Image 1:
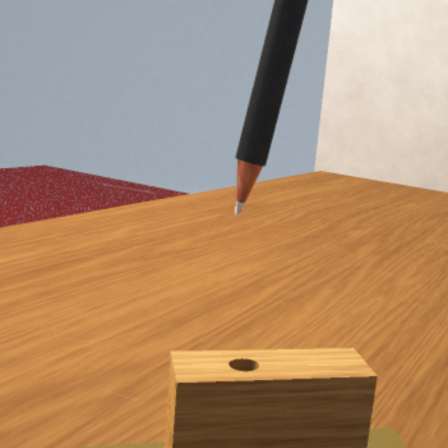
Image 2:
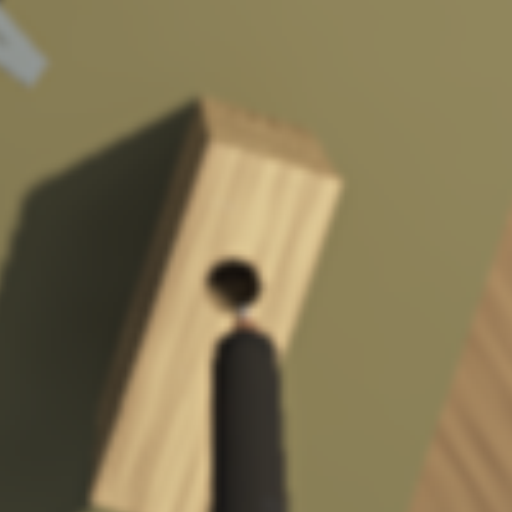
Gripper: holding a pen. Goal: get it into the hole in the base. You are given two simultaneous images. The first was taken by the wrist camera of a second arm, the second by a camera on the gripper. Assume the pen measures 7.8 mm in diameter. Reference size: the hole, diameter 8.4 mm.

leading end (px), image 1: (237, 214)
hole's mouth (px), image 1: (244, 364)
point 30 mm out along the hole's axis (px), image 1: (254, 259)
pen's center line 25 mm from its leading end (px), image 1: (261, 117)
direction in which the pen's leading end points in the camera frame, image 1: [-0.27, 0.95, 0.16]
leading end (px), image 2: (244, 311)
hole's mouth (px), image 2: (233, 286)
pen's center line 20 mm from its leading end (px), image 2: (245, 381)
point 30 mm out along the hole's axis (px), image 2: (243, 338)
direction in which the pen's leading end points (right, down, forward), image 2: [-0.01, -0.25, 0.97]
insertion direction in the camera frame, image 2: [-0.05, -0.10, 0.99]
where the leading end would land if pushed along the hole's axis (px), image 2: (229, 241)
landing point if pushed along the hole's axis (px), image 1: (223, 369)
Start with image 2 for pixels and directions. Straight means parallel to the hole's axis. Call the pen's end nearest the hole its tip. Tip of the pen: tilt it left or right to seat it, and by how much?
Left by 2°
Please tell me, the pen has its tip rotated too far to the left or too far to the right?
Too far to the right.
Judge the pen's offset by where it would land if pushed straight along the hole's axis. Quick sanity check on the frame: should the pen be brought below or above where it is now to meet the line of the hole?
Below
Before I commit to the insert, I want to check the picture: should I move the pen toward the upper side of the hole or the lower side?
Move it toward the lower side in the picture.
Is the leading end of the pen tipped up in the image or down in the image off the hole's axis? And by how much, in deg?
9° up
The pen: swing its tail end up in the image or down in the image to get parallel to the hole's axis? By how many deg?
9° up
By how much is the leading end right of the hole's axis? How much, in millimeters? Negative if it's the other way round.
-0.5
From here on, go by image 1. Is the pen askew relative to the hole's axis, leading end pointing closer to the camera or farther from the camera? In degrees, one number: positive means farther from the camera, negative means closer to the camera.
-3
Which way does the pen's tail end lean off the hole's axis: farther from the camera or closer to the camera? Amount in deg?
3° farther
